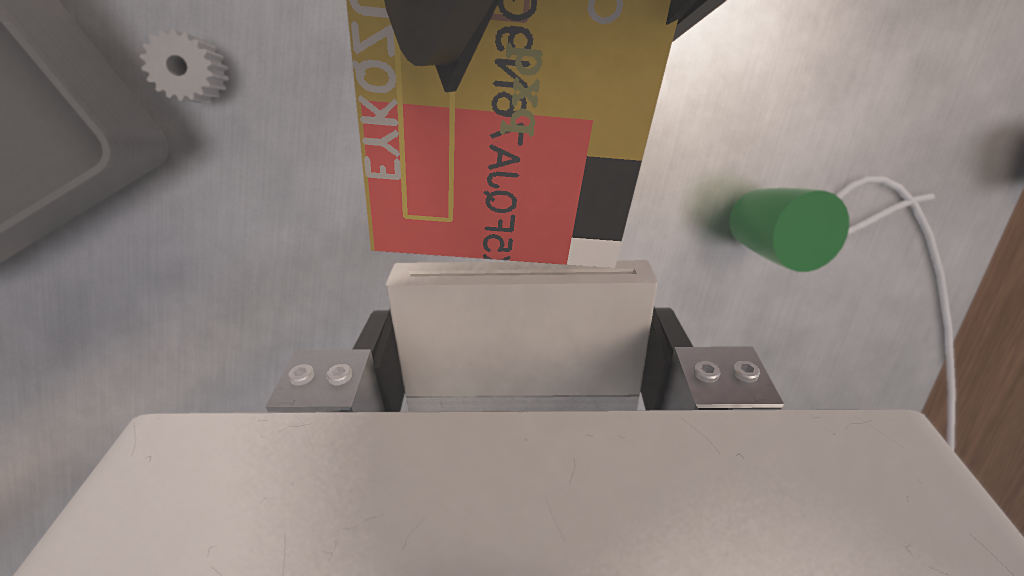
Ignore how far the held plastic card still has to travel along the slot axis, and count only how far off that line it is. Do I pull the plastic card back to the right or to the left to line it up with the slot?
right
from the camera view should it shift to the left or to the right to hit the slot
to the right
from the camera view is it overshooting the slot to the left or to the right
to the left
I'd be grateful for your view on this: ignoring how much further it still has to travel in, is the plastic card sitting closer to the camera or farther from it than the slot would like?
closer
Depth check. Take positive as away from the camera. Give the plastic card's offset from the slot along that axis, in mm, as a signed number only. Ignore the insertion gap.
-8.0
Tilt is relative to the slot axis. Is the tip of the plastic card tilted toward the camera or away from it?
away
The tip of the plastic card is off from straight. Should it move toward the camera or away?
toward
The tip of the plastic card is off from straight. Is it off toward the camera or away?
away
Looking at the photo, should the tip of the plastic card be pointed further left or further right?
It should be pointed further right.
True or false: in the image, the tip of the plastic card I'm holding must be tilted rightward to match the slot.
True
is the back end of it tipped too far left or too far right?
right
